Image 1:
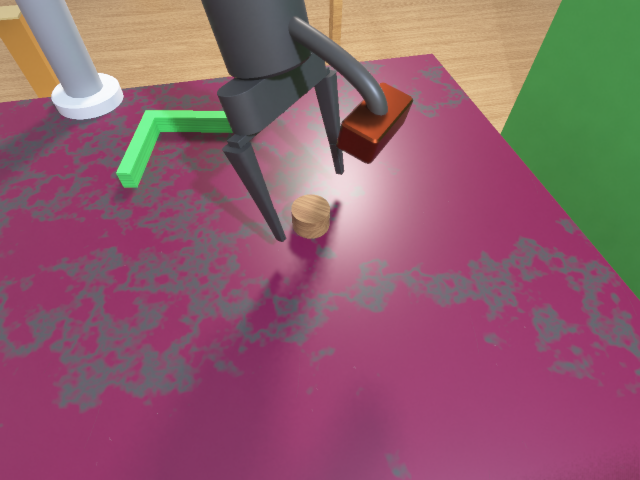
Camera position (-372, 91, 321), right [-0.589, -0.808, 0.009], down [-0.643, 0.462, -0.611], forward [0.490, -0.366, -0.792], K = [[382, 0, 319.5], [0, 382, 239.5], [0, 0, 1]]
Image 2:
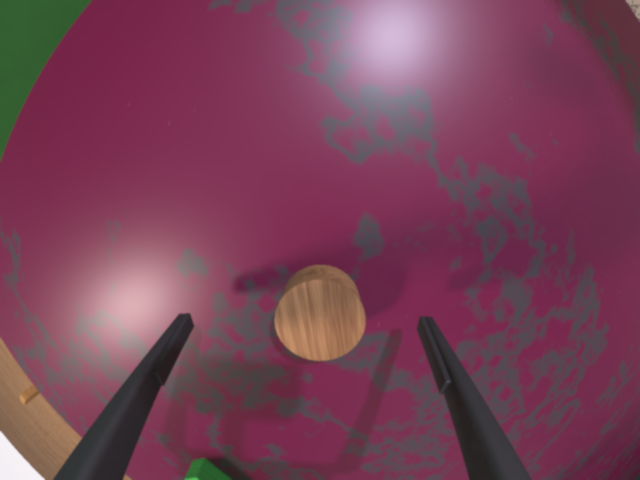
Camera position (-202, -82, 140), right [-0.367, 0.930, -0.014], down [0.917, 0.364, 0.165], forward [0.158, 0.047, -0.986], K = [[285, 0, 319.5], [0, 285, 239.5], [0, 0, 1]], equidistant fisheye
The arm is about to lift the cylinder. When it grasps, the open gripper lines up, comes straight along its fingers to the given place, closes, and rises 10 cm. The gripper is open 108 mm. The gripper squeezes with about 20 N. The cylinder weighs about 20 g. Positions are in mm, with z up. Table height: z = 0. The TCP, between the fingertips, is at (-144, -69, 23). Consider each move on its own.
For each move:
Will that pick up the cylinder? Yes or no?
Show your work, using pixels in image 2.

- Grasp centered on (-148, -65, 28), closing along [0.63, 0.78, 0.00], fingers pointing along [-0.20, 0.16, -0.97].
Open fingertips: (246, 218) and (366, 405)
Their height above the table: 28 mm
Way in: clear.
Between the pads: nothing. They close 2 mm short of it.
Answer: No

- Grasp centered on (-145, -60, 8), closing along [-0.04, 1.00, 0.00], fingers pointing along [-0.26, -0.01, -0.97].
Open fingertips: (221, 280) and (415, 343)
Their height above the table: 8 mm
Way in: clear.
The fingers overlap it by 19 mm from their tips.
Width at the pads: 40 mm
Once gripped, the pads press on it head-on.
Weight: about 20 g
Center of mass: (320, 311)
The pads can hold that.
Answer: Yes

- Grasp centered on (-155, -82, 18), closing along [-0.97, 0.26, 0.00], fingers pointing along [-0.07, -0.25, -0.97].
Open fingertips: (228, 365) and (356, 194)
Their height above the table: 18 mm
Way in: clear.
The fingers overlap it by 8 mm from their tips.
They meet a corner or a slope.
That's too steep for friction to hold.
Answer: No

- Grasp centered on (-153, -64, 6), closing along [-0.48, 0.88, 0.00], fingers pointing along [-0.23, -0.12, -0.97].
Open fingertips: (218, 308) and (423, 284)
Their height above the table: 6 mm
Way in: clear.
The fingers overlap it by 21 mm from their tips.
Width at the pads: 40 mm
Once gripped, the pads press on it head-on.
Weight: about 20 g
Center of mass: (320, 311)
The pads can hold that.
Answer: Yes

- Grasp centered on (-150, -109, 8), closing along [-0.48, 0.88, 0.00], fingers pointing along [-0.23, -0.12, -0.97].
Open fingertips: (149, 281) and (342, 261)
Their height above the table: 8 mm
Way in: a finger hits the cylinder at (348, 290).
Answer: No
